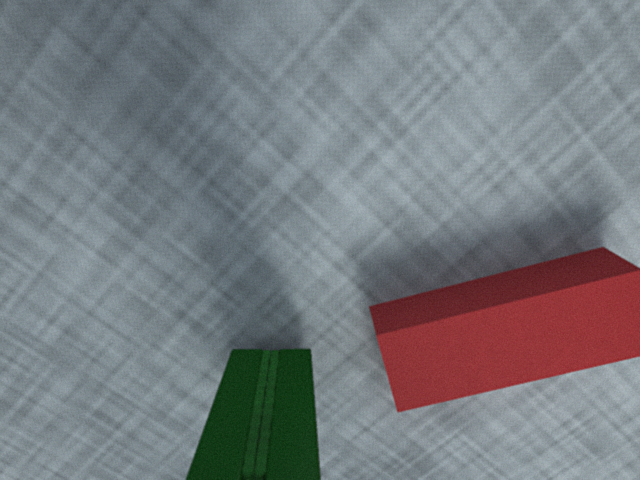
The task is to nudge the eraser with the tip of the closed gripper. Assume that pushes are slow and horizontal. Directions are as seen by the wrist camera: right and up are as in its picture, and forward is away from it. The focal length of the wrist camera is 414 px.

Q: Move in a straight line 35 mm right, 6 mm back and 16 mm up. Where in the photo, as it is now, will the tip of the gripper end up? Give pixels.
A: (412, 323)

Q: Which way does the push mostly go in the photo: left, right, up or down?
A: right

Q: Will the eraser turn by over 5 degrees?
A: Yes.
